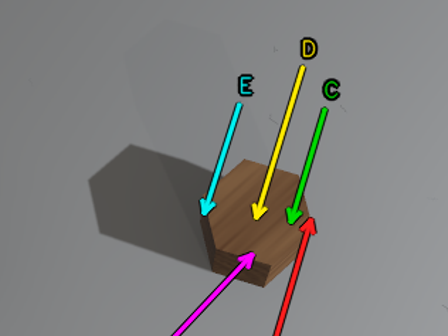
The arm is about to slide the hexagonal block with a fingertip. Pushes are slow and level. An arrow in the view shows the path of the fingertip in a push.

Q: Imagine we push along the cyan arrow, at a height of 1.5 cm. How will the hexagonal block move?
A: It slides, and turns counterclockwise by about 20° (seen from above).
